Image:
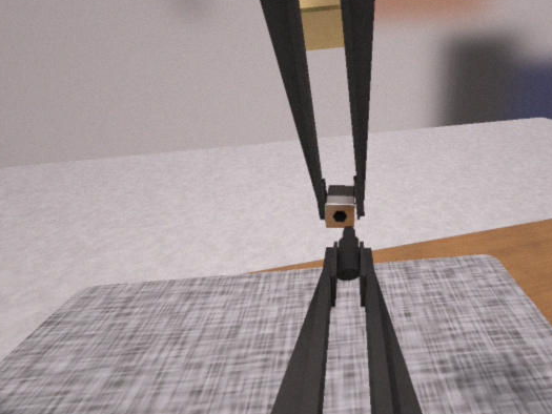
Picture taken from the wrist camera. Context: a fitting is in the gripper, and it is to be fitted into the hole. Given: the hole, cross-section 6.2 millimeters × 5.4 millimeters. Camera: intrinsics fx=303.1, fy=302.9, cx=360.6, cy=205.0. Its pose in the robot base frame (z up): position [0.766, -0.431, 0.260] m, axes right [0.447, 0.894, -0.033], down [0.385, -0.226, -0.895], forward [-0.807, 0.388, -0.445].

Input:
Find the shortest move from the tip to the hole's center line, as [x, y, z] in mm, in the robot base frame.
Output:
[-1.7, -3.6, 0.5]
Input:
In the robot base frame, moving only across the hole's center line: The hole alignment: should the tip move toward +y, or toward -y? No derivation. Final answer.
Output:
-y
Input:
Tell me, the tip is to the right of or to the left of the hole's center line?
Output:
right
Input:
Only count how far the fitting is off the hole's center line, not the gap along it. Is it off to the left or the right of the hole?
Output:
right
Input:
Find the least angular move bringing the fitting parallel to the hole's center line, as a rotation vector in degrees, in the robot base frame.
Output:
[0, 0, 0]
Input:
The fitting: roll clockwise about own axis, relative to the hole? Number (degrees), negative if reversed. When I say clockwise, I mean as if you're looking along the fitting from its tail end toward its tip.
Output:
-12
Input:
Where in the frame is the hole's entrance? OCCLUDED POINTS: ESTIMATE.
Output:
x=340, y=216
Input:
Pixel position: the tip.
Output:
x=348, y=230
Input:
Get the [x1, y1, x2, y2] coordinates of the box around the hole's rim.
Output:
[333, 210, 346, 222]
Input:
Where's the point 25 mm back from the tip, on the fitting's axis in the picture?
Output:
x=348, y=268
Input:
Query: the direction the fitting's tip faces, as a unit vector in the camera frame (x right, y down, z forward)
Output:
[-0.03, -0.42, 0.91]
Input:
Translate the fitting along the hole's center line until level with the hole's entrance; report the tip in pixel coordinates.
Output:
x=349, y=217
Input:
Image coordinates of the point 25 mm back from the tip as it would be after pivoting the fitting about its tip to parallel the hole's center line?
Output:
x=348, y=268
